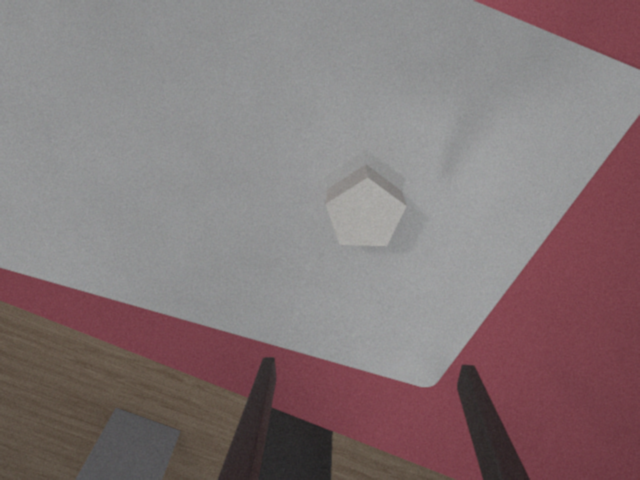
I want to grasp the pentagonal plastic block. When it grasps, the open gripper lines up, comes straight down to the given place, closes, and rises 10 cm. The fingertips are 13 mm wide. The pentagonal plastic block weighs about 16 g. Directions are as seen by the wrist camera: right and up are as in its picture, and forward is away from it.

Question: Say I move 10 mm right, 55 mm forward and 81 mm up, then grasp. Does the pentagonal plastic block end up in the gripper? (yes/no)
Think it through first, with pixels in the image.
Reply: Open fingertips: (308, 169) and (441, 171)
Their height above the table: 6 mm
Way in: clear.
The fingers overlap it by 11 mm from their tips.
They meet a corner or a slope.
That's too steep for friction to hold.
Answer: no

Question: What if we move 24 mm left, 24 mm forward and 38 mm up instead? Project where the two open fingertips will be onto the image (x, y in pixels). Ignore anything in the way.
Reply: (225, 259) and (381, 263)

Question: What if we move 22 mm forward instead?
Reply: (282, 351) and (441, 356)
